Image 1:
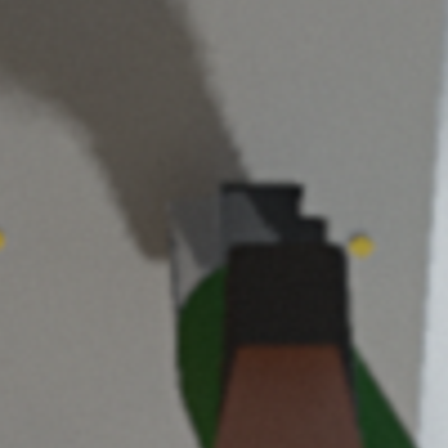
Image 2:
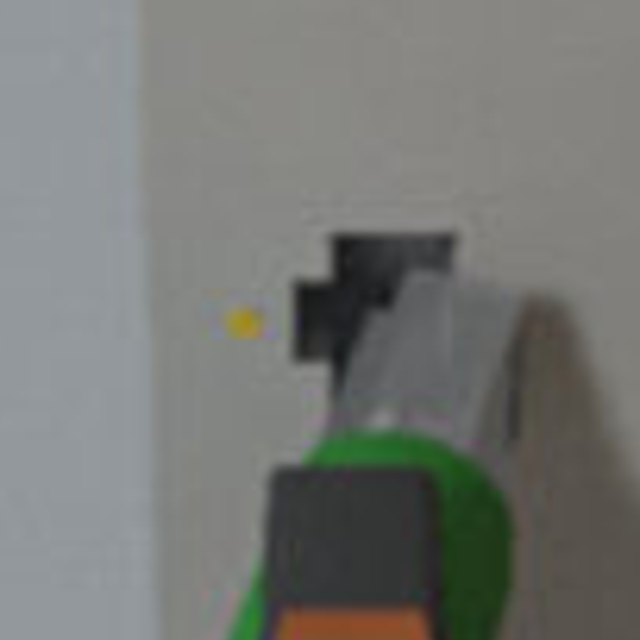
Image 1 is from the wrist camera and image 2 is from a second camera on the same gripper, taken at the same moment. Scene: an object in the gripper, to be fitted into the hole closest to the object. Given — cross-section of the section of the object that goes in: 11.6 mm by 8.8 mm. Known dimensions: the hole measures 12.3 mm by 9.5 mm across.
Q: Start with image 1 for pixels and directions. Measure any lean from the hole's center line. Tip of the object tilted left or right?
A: Left
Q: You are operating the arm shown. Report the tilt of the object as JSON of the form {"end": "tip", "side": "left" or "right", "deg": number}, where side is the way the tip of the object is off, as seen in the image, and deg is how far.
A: {"end": "tip", "side": "left", "deg": 14}
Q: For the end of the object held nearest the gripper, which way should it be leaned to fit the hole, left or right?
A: left
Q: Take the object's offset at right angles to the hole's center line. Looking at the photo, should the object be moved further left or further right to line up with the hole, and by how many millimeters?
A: Further right, 4 mm
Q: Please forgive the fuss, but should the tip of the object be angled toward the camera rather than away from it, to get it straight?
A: Yes
